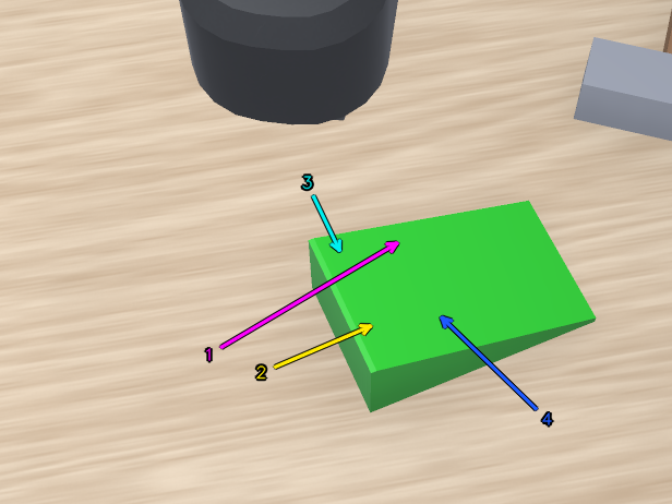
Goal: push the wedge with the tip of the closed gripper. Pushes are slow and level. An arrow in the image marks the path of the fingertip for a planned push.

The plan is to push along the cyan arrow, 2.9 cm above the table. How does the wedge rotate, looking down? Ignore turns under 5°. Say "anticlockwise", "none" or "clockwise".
anticlockwise
